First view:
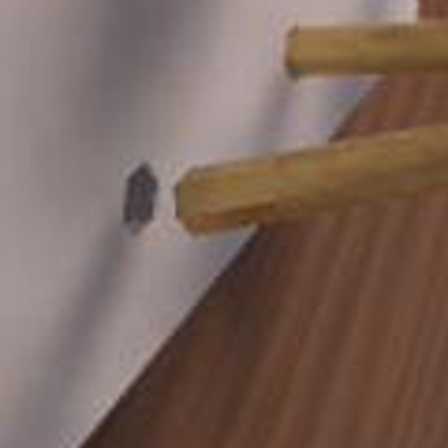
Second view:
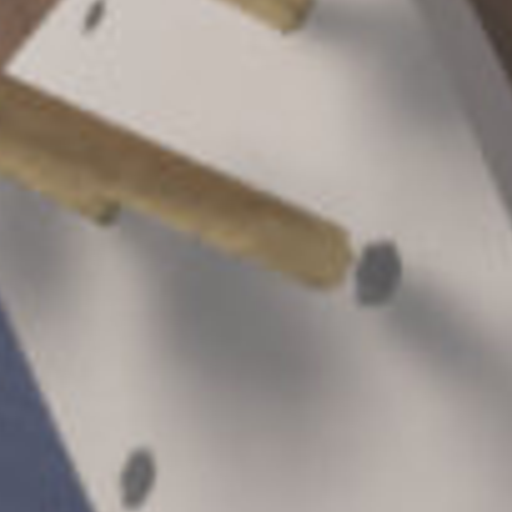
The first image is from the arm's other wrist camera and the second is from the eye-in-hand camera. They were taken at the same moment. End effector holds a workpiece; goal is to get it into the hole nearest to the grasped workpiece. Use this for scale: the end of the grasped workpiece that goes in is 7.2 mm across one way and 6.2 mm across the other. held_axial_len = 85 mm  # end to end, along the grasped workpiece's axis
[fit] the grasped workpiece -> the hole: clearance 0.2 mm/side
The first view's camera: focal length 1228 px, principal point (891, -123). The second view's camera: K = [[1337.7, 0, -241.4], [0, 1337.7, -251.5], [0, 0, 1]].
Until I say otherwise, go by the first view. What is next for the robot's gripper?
Tilt the workpiece's back end 7° down in the image, pivoting on its leading end. Move the workpiece 0.6 mm up in the image and 1.3 mm away from the camera. Then push it straight in.
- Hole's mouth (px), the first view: (142, 199)
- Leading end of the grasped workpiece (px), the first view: (186, 202)
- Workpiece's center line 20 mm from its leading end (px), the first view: (383, 168)
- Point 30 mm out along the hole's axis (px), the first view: (433, 182)
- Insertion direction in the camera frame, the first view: [-1.00, 0.04, -0.09]
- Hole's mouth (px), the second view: (375, 272)
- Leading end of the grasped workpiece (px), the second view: (336, 262)
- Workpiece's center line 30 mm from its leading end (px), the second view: (67, 139)
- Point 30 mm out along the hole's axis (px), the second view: (126, 144)
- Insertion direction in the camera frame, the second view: [0.88, 0.47, 0.08]
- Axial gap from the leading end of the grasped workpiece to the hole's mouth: 5.1 mm
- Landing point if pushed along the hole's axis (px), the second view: (378, 283)
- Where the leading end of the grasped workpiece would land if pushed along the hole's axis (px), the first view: (135, 205)

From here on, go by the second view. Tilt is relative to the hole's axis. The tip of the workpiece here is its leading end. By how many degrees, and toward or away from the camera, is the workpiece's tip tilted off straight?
6 degrees, toward the camera.
